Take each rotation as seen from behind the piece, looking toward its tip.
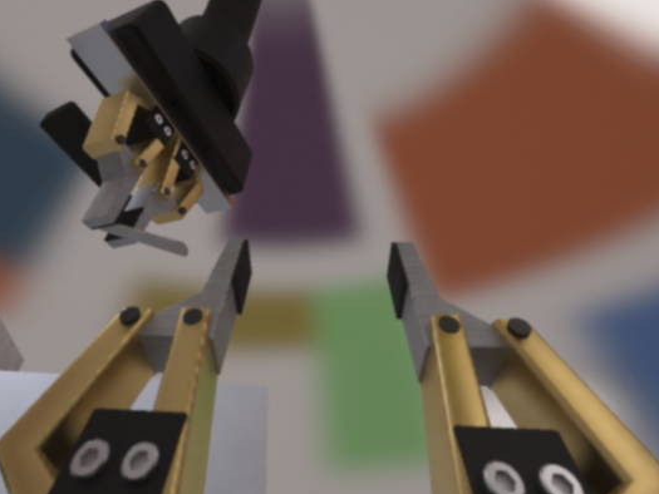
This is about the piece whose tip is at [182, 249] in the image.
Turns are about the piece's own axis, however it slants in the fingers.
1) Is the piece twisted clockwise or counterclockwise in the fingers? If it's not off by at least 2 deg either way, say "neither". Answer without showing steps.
Counterclockwise
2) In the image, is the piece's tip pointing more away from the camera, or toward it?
Toward
